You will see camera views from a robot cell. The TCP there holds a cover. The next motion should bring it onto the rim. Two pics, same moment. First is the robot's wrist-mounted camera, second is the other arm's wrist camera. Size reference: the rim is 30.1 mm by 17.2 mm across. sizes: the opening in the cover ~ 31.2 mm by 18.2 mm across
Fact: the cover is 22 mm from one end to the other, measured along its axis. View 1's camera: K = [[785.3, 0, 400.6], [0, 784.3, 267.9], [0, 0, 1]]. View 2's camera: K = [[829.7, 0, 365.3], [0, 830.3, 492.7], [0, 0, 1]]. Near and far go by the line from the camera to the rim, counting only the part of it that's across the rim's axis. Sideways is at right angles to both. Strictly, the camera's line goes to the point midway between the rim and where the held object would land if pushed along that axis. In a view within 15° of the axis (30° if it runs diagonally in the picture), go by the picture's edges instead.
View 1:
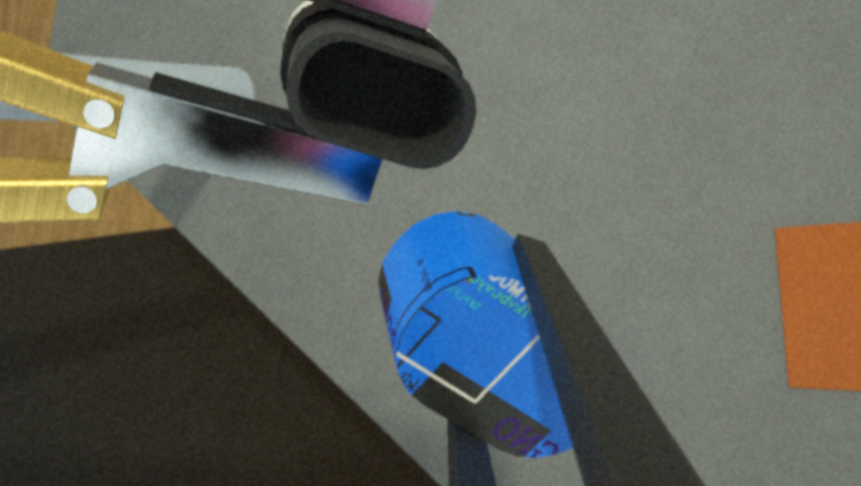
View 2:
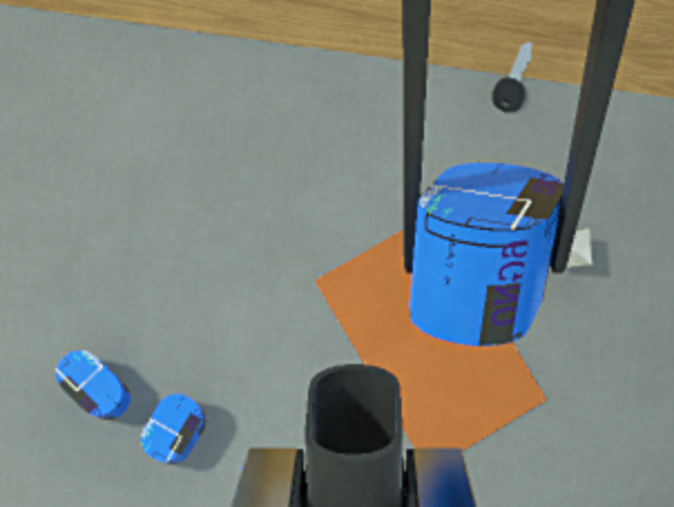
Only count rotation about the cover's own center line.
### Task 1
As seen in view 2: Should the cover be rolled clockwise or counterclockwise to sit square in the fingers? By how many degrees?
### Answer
counterclockwise, 20°
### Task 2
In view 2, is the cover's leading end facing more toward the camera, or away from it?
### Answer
away
